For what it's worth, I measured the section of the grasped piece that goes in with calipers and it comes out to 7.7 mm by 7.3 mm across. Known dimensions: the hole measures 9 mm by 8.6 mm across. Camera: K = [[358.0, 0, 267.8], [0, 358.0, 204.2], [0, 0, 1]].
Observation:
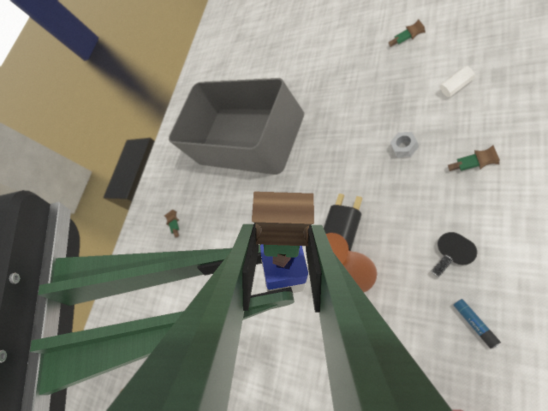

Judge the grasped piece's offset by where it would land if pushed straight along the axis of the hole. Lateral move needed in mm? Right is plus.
1.3 mm
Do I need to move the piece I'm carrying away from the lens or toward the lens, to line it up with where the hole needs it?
I need to move it away from the lens.
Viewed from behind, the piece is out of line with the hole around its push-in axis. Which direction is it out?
Clockwise
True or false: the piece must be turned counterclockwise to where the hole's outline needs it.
True
